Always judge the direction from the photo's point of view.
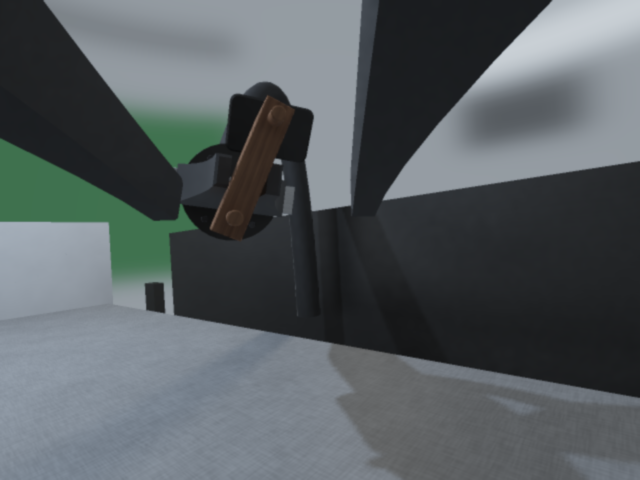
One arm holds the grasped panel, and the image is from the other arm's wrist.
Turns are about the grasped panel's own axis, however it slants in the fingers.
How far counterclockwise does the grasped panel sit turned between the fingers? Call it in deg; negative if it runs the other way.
-16
